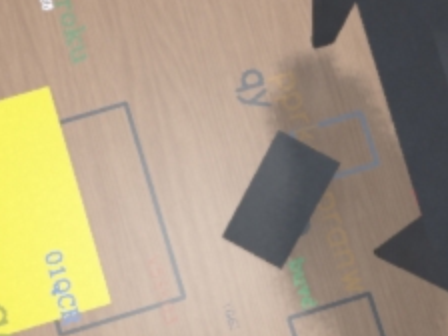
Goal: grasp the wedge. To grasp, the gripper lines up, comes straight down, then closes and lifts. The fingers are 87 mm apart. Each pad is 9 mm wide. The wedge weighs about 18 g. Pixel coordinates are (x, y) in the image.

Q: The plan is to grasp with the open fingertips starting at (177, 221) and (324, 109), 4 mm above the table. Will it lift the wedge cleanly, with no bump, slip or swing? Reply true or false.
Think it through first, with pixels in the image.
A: Way in: clear.
The fingers overlap it by 16 mm from their tips.
They meet a corner or a slope.
That's too steep for friction to hold.
Answer: false
